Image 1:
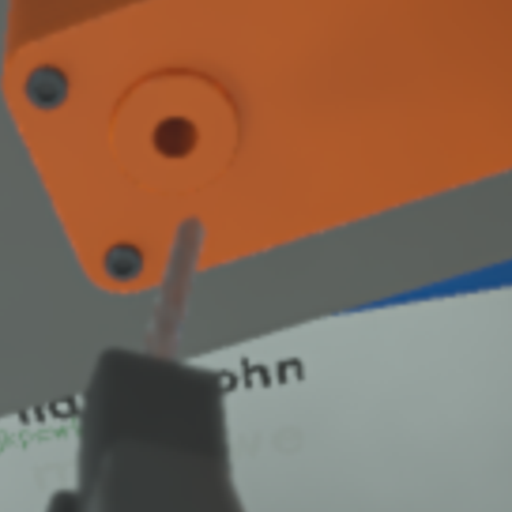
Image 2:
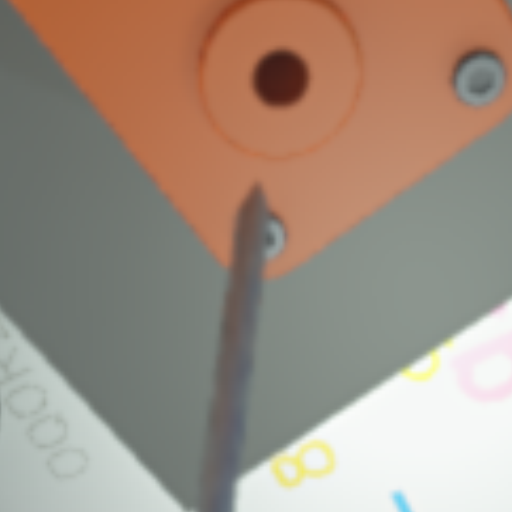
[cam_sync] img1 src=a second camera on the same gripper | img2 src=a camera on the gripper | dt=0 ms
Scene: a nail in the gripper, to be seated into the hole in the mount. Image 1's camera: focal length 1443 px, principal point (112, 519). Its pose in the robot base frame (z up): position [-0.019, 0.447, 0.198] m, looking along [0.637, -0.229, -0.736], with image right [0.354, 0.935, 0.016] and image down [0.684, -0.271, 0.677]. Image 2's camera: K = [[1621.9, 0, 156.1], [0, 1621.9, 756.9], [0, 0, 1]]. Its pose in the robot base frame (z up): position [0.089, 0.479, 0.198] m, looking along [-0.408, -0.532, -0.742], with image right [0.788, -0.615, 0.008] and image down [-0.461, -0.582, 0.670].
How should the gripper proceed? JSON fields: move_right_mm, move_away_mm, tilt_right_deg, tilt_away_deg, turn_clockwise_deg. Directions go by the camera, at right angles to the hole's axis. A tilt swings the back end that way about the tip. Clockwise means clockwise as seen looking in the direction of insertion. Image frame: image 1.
{"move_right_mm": -1.2, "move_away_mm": 3.3, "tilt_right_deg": 8, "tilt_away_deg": 11, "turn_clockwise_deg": 0}
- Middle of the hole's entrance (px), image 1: (175, 137)
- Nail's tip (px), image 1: (194, 217)
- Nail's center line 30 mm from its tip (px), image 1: (163, 334)
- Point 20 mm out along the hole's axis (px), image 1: (183, 223)
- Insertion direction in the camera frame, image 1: [-0.02, -0.68, 0.74]
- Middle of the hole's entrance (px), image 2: (280, 79)
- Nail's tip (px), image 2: (258, 182)
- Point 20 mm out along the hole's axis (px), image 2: (295, 160)
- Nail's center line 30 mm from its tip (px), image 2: (227, 416)
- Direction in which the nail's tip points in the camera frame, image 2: [0.11, -0.80, 0.59]
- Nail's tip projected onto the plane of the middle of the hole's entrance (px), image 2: (244, 81)
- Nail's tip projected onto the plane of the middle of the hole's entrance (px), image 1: (183, 111)

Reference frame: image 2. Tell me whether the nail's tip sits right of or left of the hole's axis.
Left

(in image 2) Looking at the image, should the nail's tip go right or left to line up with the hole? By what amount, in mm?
Right, 3.5 mm
